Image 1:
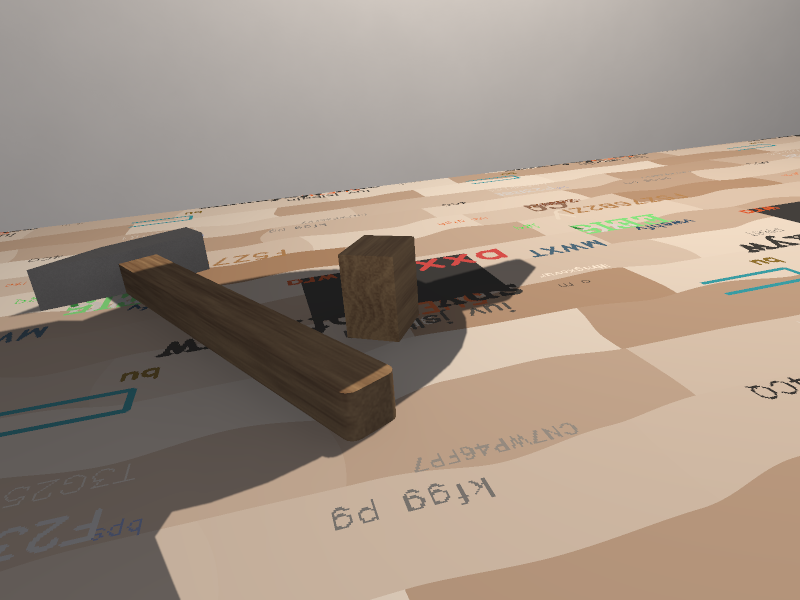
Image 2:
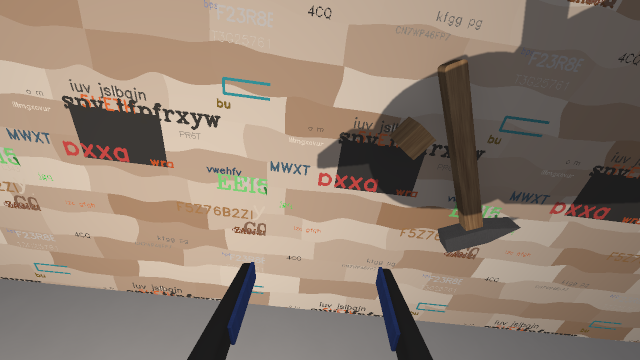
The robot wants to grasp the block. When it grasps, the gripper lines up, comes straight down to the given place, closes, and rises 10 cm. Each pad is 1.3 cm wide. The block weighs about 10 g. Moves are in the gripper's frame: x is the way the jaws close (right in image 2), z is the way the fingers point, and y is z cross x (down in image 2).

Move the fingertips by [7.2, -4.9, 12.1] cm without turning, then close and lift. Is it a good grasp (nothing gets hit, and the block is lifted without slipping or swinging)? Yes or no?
Yes

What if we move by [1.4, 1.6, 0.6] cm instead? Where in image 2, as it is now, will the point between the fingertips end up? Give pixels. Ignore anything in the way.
[338, 284]

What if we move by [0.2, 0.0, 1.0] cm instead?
[319, 258]

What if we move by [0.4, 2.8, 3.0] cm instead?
[321, 268]

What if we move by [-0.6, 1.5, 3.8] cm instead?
[308, 246]

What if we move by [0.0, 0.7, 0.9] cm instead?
[316, 269]

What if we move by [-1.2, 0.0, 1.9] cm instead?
[298, 247]
